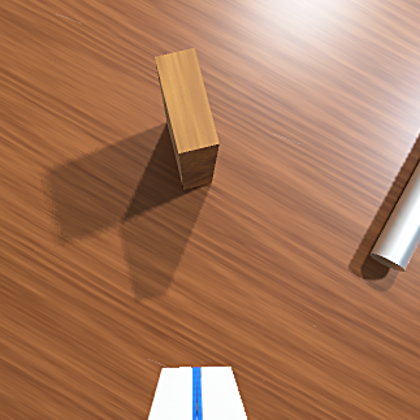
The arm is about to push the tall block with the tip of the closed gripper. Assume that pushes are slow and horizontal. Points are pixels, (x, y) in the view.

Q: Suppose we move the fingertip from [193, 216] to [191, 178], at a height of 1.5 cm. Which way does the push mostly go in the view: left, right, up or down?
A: up

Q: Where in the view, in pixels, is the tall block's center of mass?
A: [188, 130]

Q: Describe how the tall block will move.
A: It slides along with almost no turn.
